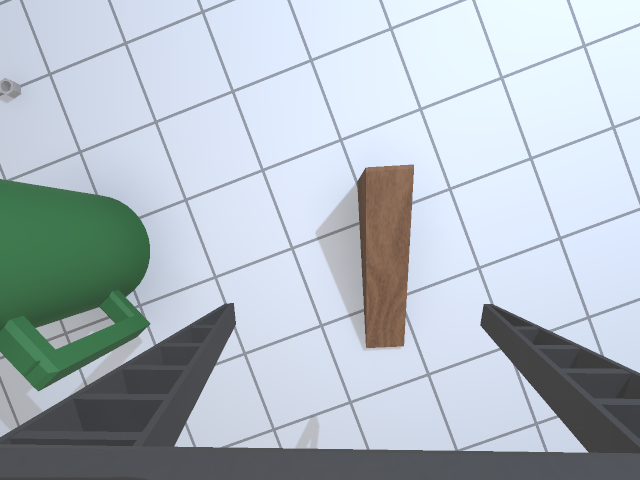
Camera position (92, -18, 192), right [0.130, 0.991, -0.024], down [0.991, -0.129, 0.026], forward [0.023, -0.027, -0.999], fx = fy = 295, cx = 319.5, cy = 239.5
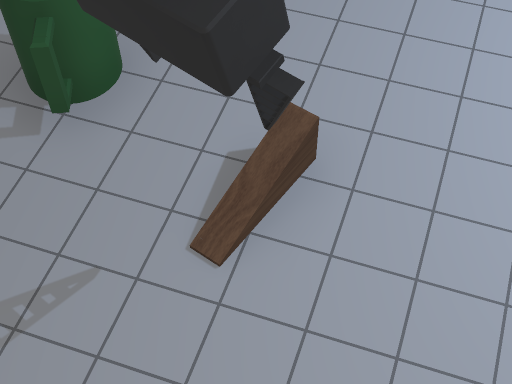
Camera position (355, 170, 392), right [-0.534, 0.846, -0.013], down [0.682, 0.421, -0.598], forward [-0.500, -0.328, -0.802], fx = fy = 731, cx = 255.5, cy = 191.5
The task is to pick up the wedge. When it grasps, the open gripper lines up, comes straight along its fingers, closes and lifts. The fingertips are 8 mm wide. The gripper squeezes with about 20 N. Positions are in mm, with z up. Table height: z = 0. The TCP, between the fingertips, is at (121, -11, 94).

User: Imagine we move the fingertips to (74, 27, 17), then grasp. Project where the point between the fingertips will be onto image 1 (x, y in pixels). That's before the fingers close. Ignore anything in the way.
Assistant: (398, 191)

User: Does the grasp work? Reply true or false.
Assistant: true

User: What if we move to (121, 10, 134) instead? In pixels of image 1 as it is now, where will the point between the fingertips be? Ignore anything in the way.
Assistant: (486, 356)

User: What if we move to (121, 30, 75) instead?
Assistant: (455, 287)

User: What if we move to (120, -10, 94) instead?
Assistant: (360, 311)

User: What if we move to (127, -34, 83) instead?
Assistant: (295, 330)

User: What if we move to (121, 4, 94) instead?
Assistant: (401, 308)

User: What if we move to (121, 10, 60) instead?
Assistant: (396, 287)

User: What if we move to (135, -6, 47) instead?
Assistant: (361, 315)

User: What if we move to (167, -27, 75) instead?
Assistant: (327, 418)
